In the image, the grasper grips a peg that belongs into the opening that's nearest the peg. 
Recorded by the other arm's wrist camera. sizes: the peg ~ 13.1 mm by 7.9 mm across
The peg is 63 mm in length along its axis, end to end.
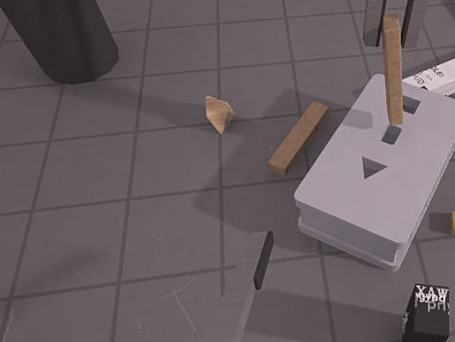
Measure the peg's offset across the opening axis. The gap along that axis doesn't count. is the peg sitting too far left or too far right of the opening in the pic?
too far right

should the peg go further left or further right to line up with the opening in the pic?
further left

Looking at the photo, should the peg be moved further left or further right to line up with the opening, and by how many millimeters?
Further left, 1.2 mm

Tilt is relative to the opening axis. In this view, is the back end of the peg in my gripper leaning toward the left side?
Yes

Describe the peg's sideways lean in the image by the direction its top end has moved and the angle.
Left, 8°

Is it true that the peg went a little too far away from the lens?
Yes

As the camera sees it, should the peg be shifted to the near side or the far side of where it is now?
the near side

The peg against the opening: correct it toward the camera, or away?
toward the camera

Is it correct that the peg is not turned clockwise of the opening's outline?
Yes

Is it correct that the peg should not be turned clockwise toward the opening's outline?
No
